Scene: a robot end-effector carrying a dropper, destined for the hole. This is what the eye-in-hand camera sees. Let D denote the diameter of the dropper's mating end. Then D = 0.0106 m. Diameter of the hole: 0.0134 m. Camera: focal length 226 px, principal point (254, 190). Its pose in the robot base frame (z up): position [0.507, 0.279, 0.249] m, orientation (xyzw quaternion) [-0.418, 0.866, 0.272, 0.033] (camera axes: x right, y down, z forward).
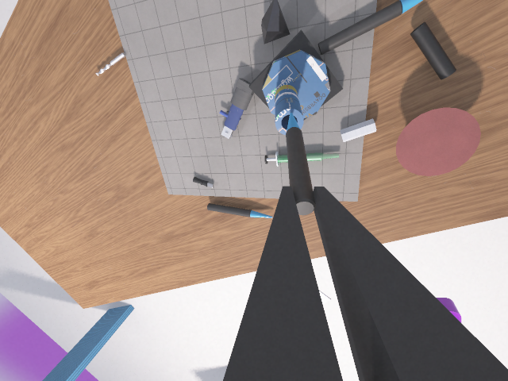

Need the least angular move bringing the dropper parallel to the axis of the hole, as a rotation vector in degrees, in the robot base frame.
[1, 1, 0]
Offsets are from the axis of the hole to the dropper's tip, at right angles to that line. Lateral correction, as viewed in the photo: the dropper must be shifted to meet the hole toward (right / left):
Left
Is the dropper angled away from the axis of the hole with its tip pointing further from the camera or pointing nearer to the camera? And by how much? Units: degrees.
nearer, 1.2°
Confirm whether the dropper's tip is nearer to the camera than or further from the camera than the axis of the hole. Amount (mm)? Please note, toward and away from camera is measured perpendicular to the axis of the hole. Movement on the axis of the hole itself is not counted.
nearer, 7.1 mm
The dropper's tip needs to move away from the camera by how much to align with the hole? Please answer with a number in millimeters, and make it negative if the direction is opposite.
7.1
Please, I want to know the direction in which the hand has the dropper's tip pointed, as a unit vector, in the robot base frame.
[0.33, -0.02, -0.94]
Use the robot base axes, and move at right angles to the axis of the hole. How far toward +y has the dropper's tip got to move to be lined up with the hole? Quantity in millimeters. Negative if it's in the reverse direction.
5.8
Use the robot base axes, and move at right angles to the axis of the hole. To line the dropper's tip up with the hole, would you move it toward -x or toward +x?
-x
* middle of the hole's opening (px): (289, 122)
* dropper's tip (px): (291, 113)
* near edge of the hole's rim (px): (288, 114)
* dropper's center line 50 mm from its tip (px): (295, 146)
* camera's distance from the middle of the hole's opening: 19.9 cm
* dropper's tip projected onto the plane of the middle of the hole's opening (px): (291, 113)
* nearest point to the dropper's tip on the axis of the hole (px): (289, 122)
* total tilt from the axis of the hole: 1.3°
